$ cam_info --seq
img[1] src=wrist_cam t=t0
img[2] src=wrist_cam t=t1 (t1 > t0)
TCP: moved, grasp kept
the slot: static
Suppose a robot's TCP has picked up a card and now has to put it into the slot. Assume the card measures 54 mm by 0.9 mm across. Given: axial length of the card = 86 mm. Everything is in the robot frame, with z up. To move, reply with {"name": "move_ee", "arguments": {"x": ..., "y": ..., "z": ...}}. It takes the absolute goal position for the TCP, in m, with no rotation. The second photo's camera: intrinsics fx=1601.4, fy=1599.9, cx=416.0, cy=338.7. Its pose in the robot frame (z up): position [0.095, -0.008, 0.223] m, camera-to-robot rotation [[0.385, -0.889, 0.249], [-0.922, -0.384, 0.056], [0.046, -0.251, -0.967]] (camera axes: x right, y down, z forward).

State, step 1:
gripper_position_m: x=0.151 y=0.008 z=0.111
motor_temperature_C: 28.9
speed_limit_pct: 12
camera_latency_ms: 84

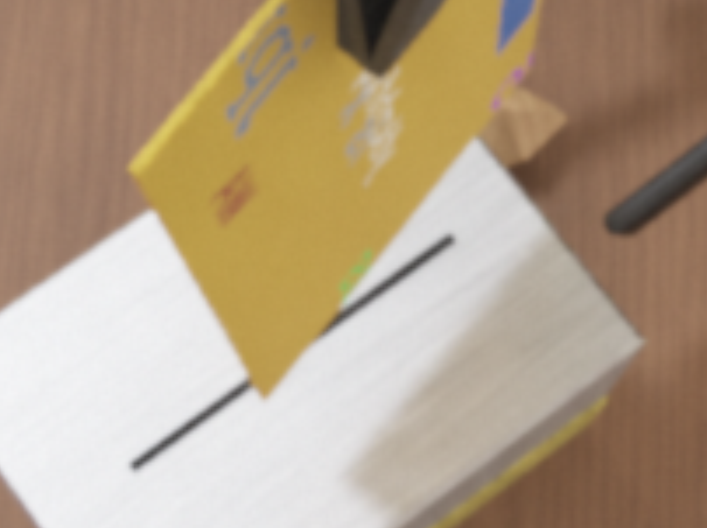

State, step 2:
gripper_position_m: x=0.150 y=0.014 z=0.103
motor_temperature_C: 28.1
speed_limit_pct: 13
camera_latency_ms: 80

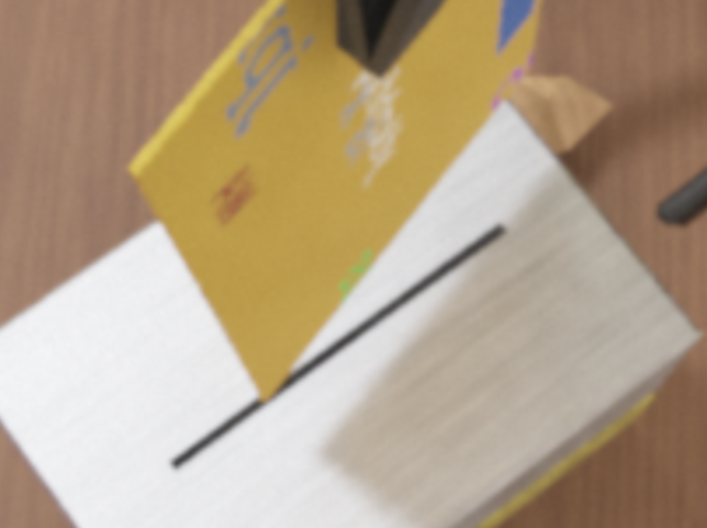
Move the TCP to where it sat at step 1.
{"name": "move_ee", "arguments": {"x": 0.151, "y": 0.008, "z": 0.111}}
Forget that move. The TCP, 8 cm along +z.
{"name": "move_ee", "arguments": {"x": 0.150, "y": 0.014, "z": 0.183}}
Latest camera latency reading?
80 ms
